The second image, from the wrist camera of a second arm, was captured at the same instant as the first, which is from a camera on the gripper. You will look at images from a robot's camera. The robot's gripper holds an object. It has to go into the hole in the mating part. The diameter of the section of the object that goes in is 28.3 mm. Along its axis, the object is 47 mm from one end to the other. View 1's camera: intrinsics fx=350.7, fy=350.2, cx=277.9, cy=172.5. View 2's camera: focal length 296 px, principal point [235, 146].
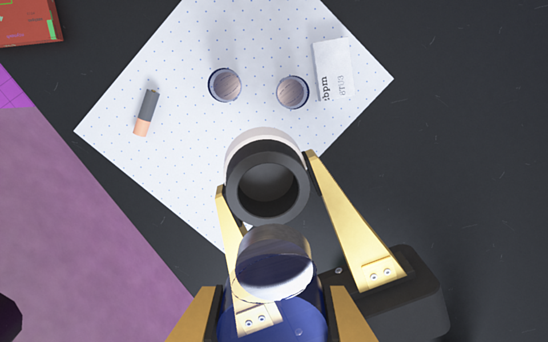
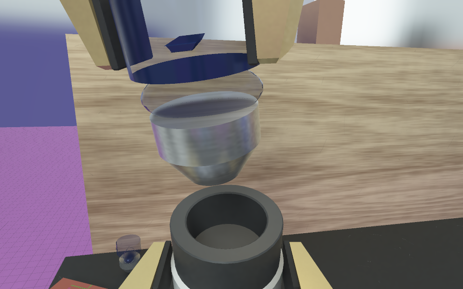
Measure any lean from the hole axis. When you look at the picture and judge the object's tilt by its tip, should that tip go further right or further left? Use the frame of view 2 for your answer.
The tip should go further left.

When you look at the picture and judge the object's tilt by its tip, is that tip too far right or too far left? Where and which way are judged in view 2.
The tip is too far right.

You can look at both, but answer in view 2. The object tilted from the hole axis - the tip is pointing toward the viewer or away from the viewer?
Toward

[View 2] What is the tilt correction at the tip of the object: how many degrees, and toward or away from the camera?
2° away from the camera

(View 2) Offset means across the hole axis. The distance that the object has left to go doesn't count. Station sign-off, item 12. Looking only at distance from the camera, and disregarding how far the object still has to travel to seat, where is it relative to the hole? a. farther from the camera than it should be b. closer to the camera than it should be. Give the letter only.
b

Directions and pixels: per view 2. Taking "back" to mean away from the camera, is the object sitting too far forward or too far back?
too far forward

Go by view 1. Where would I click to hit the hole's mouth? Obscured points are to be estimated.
[268, 191]

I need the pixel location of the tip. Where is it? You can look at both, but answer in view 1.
[274, 239]

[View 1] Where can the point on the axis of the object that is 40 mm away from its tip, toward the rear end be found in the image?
[272, 316]

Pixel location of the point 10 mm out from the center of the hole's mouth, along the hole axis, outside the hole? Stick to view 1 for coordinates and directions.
[270, 202]

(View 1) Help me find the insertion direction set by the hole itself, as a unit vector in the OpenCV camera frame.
[-0.11, -0.41, 0.91]

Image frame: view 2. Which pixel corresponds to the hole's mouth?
[226, 216]

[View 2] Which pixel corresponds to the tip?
[214, 171]

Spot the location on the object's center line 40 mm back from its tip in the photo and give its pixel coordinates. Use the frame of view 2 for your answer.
[190, 23]

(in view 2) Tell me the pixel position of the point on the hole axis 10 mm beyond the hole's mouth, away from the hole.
[226, 194]

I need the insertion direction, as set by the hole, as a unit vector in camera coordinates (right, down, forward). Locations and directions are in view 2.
[0.00, 0.88, 0.47]

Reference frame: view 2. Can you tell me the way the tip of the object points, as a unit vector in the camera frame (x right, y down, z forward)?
[0.11, 0.89, 0.44]

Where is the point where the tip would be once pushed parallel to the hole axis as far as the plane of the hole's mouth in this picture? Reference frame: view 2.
[217, 234]

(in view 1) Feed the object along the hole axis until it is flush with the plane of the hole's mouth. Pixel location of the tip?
[269, 208]
